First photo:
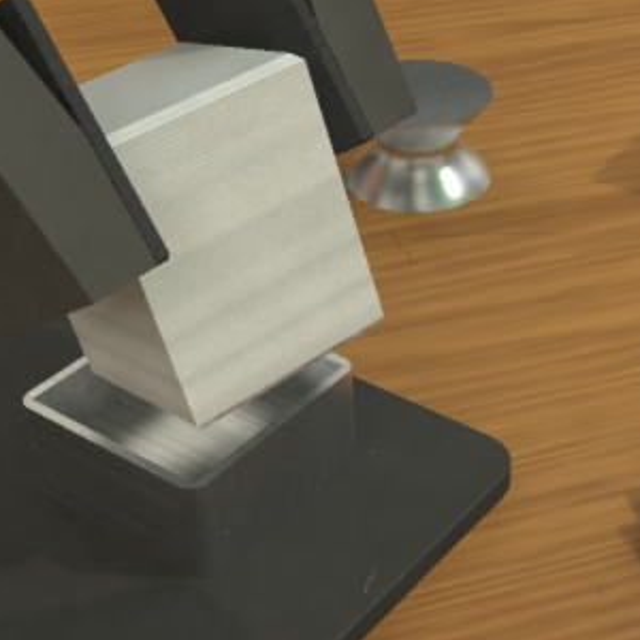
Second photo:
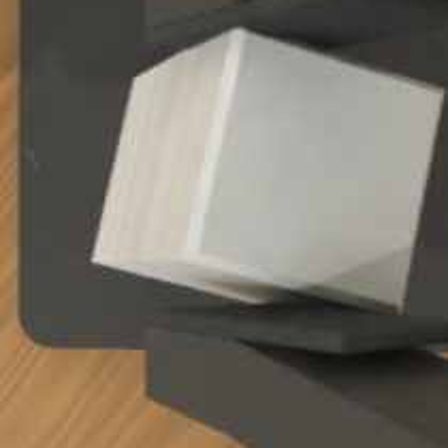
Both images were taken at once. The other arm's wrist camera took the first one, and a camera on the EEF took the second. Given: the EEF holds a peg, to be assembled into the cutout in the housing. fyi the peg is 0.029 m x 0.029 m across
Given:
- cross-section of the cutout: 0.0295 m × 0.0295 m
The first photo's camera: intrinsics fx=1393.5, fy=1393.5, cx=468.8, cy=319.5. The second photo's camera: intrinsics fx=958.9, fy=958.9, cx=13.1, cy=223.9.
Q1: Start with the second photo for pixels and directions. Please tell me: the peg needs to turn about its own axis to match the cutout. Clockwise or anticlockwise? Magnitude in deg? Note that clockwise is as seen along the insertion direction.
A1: Anticlockwise, 14°

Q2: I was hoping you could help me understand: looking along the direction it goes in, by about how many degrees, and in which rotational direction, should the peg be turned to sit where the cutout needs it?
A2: 14° counterclockwise

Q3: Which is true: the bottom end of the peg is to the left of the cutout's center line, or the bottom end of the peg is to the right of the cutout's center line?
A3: Left

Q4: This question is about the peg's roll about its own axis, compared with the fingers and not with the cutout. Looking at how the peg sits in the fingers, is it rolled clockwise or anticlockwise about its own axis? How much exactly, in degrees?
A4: Clockwise, 14°

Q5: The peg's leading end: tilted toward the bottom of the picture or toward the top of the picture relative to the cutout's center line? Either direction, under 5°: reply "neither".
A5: neither

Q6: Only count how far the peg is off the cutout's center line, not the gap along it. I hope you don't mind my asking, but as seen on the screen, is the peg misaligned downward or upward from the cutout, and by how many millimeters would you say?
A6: Downward, 2.9 mm
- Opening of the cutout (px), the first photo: (190, 382)
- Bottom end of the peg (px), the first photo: (237, 352)
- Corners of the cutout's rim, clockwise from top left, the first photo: (31, 399), (187, 297), (343, 365), (193, 483)
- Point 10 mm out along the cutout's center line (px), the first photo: (181, 321)
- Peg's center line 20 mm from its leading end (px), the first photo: (188, 216)
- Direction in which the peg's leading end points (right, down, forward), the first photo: [0.24, 0.87, 0.44]
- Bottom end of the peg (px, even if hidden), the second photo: (196, 194)
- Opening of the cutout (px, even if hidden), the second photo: (233, 177)
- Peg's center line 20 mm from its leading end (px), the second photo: (255, 183)
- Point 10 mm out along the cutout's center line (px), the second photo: (244, 173)
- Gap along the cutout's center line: 6.0 mm
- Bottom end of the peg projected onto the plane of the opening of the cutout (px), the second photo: (191, 196)
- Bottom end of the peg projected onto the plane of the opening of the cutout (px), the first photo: (242, 388)
